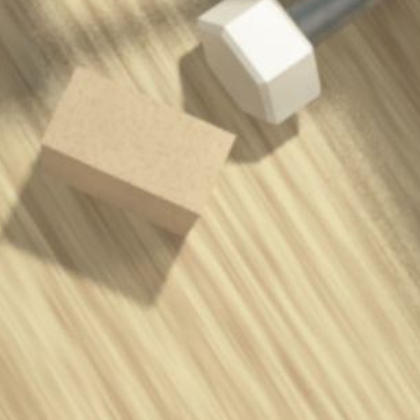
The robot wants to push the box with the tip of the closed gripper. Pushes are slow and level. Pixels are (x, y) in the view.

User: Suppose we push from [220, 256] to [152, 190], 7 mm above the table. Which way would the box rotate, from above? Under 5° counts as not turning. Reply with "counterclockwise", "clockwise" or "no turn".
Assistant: no turn
